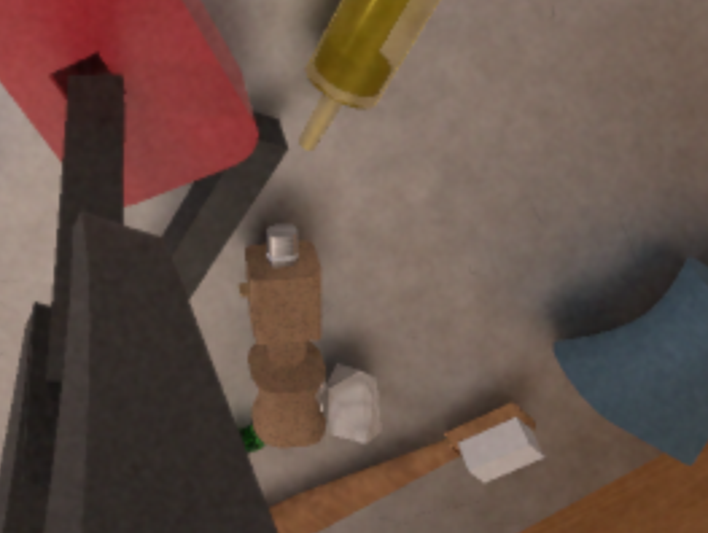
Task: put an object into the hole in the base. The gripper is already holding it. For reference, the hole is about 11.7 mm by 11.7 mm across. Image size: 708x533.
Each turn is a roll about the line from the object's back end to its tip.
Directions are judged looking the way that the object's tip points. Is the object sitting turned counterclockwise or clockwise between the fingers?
Counterclockwise

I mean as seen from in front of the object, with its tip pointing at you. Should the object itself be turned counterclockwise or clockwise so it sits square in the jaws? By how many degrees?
Counterclockwise, 26°

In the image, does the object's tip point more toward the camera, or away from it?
Away
